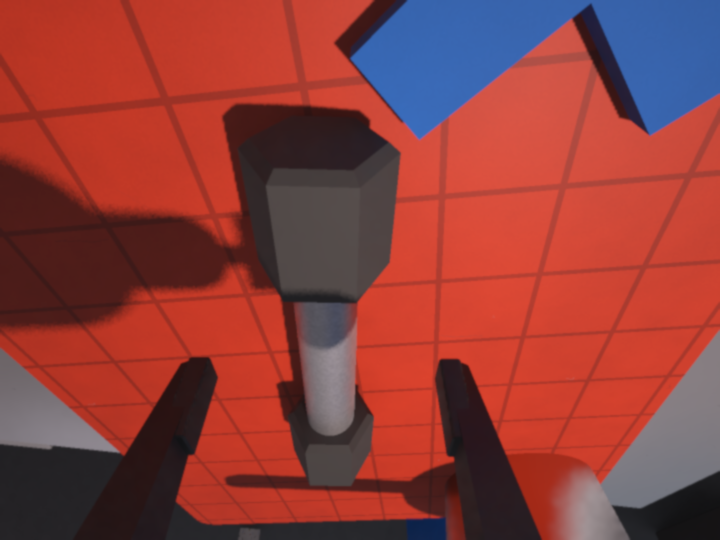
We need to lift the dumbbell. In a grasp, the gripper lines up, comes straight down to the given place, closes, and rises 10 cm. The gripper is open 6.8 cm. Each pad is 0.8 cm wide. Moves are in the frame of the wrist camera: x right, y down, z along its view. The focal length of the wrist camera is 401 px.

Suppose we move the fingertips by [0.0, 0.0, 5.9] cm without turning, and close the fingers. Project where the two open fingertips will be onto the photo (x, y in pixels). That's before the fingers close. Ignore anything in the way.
[261, 336] and [411, 337]

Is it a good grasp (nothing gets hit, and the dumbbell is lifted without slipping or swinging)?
Yes.

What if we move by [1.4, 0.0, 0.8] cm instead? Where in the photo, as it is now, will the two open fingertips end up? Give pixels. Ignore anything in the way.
[265, 362] and [473, 363]

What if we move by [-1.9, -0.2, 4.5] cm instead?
[209, 335] and [370, 336]

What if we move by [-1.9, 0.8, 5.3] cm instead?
[214, 355] and [370, 356]

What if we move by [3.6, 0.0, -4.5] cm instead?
[315, 423] and [663, 425]
